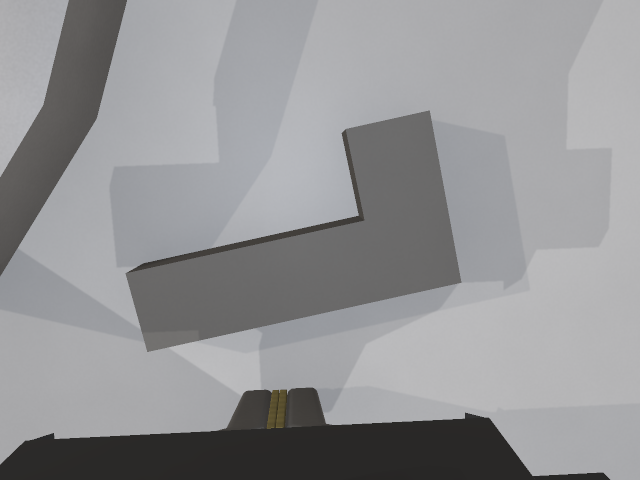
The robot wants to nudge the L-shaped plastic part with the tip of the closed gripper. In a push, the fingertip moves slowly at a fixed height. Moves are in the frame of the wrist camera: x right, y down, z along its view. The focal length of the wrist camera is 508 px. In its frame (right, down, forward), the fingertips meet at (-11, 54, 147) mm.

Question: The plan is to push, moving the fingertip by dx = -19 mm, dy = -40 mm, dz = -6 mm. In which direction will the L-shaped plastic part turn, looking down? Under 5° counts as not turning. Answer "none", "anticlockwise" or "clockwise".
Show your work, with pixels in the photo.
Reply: The push goes from (281, 427) to (210, 290).
In the photo, it goes mostly up.
The center of mass is at (316, 249).
The push's line passes left of the center of mass.
Pushing up, left of the center of mass, turns it clockwise.
Answer: clockwise
